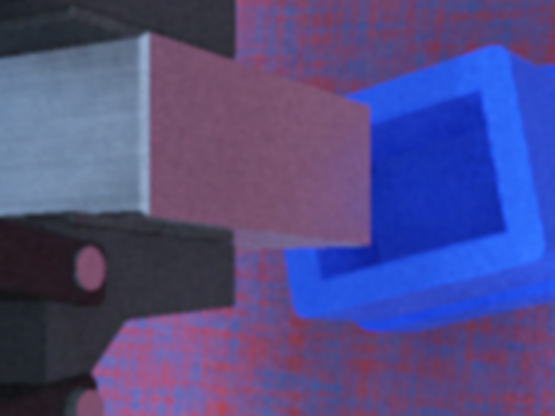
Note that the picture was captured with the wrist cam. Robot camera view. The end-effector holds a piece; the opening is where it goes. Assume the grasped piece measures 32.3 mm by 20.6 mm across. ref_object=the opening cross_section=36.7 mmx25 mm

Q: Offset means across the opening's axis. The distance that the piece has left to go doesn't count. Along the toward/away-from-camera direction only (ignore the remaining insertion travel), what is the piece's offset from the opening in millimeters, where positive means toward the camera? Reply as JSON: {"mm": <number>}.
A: {"mm": -1.5}

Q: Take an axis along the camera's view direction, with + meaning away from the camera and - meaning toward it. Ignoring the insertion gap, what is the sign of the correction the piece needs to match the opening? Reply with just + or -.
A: -

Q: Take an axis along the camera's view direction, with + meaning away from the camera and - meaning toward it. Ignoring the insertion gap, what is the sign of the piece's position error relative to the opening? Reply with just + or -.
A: +

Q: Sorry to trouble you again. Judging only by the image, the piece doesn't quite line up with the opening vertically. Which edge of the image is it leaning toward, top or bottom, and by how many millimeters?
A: Bottom, 3.7 mm

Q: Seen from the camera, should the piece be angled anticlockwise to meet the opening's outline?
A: Yes
